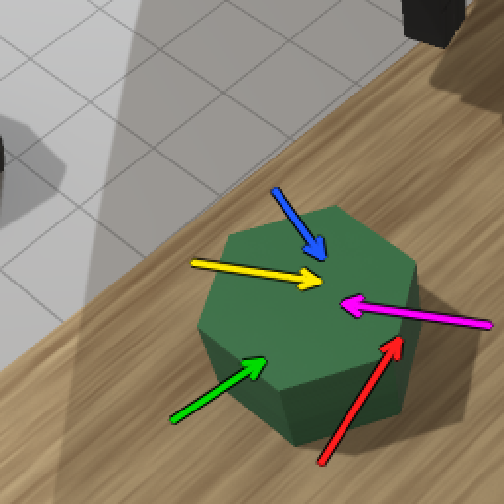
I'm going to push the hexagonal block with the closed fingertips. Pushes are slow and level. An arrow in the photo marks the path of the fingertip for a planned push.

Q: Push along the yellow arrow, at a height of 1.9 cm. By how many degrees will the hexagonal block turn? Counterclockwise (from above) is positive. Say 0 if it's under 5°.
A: -27

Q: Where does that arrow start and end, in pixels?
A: From (193, 262) to (317, 281)
